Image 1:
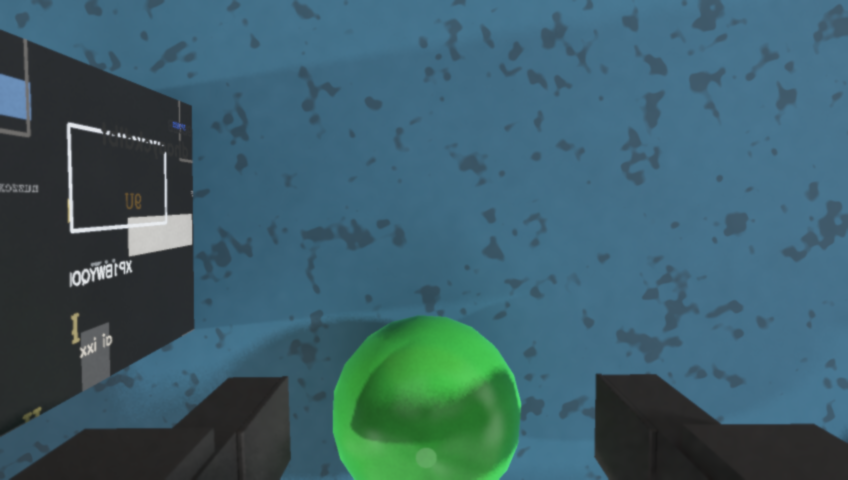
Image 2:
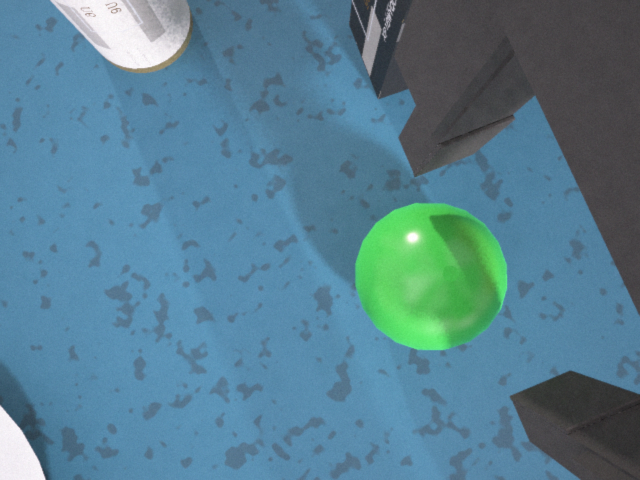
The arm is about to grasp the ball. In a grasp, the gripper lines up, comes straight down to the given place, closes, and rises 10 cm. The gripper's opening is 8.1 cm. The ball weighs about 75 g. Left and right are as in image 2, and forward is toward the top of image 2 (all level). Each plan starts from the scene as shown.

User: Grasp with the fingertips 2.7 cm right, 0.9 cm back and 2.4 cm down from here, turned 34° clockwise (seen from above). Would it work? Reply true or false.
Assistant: false

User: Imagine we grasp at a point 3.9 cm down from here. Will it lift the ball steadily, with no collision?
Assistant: Yes

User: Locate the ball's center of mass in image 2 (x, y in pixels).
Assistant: (427, 275)

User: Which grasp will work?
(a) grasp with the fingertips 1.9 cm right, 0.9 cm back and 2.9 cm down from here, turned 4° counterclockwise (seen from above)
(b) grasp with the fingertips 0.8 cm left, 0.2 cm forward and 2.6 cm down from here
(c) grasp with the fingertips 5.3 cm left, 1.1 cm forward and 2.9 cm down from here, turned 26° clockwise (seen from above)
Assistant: (b)

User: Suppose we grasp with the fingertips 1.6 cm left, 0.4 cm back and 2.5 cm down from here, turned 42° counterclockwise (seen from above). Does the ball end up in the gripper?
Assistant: Yes.

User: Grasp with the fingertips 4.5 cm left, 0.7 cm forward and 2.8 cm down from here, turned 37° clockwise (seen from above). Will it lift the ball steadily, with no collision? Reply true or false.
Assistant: false

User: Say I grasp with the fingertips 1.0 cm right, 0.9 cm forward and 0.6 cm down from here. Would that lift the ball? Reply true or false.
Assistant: false
